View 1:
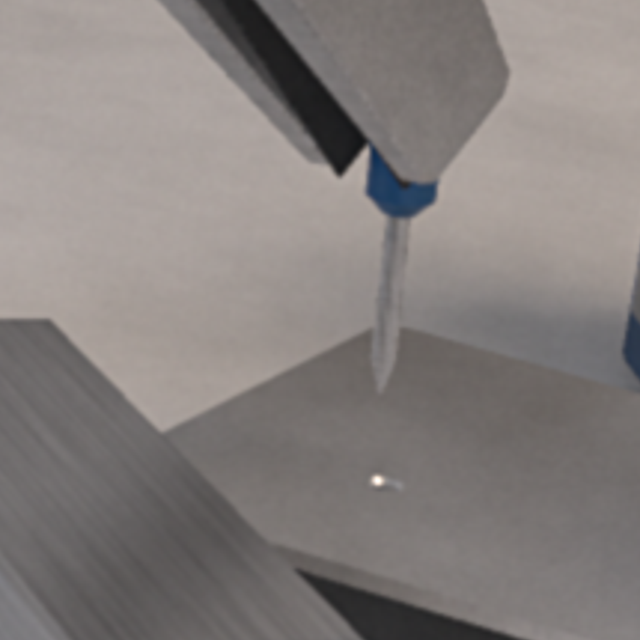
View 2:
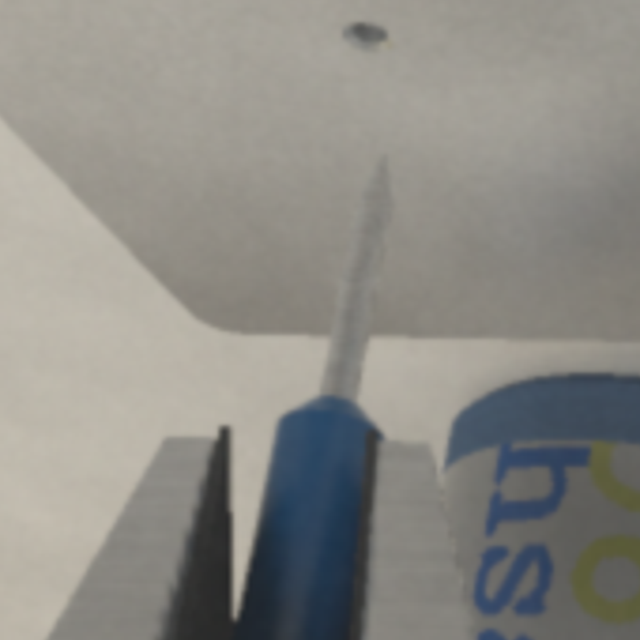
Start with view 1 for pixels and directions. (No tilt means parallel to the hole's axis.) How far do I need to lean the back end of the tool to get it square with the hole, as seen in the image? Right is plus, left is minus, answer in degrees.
2.3°

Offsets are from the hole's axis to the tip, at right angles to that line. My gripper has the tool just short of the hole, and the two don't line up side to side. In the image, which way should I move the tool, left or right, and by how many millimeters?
Right, 2.1 mm

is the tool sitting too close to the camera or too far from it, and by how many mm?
too far from the camera, 2.3 mm
